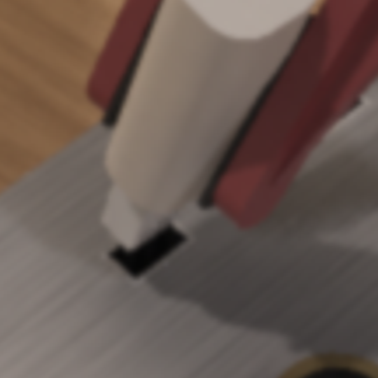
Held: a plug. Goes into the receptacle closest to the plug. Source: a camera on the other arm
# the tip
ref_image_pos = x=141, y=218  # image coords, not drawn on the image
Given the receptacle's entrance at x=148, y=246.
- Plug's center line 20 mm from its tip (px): x=174, y=144
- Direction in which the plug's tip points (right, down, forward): [-0.22, 0.43, 0.88]
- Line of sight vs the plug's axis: 35°
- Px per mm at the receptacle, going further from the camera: 5.1
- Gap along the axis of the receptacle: 11 mm
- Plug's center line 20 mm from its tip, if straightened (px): x=143, y=135
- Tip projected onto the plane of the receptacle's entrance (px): x=140, y=256
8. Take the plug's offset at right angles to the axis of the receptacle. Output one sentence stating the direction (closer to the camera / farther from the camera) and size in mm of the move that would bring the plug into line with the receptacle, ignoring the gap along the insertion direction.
Move it 2 mm farther from the camera.
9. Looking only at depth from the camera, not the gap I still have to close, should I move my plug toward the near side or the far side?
Toward the far side.
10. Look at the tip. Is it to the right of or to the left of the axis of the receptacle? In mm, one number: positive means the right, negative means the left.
-1
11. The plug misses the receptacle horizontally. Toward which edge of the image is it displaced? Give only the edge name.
left
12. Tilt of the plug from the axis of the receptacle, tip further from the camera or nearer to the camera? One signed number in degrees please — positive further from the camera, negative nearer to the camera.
3
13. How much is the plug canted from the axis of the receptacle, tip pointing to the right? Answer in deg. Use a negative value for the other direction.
-13
